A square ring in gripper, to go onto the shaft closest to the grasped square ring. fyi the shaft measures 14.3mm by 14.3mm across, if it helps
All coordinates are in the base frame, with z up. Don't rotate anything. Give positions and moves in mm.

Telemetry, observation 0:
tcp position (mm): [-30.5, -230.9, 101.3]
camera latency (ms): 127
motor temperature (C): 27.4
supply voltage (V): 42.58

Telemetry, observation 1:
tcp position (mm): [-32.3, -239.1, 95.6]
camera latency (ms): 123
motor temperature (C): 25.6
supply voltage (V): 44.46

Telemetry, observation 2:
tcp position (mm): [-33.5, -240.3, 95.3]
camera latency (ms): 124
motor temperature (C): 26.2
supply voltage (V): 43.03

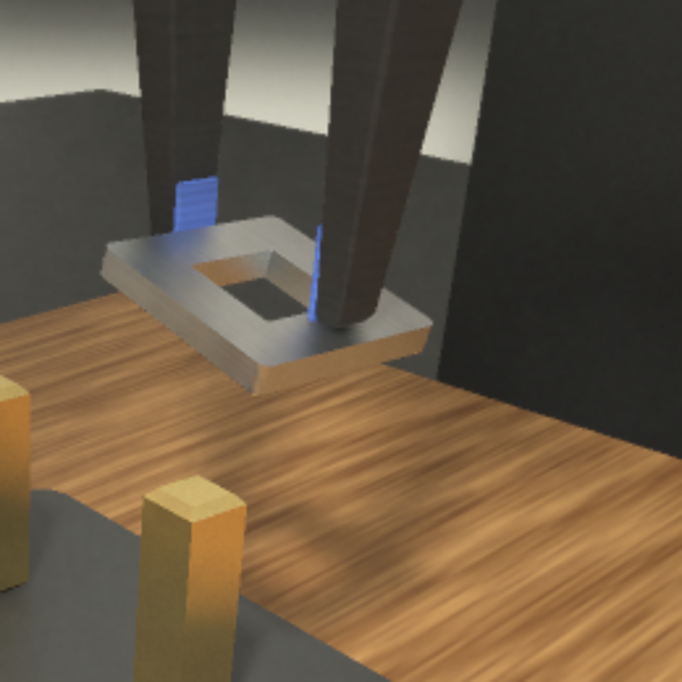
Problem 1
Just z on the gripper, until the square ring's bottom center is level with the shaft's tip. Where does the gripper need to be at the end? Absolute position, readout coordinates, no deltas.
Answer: [-33.5, -240.3, 62.3]
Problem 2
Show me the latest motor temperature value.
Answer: 26.2 C
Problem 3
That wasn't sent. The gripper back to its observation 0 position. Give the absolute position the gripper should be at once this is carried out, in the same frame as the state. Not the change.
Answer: [-30.5, -230.9, 101.3]
